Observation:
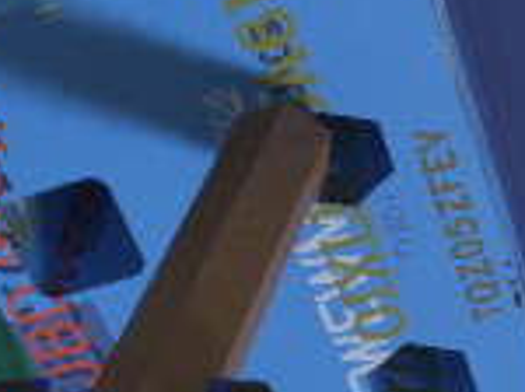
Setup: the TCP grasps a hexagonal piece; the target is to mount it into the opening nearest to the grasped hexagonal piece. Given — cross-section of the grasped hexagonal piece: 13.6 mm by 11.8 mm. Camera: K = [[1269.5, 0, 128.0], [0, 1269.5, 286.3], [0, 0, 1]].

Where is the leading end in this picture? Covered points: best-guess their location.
[285, 139]
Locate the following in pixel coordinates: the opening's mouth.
[337, 160]
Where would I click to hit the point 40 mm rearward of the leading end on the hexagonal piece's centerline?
[182, 350]
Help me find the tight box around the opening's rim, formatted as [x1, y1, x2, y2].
[281, 112, 393, 206]
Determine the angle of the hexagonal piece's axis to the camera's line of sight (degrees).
39°
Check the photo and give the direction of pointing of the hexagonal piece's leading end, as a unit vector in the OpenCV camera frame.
[0.36, -0.65, 0.67]
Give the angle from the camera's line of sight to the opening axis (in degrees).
30°
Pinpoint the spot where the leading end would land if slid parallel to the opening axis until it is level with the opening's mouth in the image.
[285, 133]
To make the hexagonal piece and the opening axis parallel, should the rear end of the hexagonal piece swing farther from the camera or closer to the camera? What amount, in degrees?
closer, 7°
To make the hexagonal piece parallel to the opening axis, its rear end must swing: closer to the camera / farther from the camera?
closer
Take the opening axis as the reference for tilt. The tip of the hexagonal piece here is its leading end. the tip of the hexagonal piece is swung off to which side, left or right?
right
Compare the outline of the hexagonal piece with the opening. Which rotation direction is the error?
Clockwise
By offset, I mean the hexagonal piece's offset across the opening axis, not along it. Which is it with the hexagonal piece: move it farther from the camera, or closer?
Move it farther from the camera, 4.1 mm.
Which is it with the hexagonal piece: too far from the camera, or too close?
Too close to the camera, 4.1 mm.
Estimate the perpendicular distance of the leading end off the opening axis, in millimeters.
7.9 mm
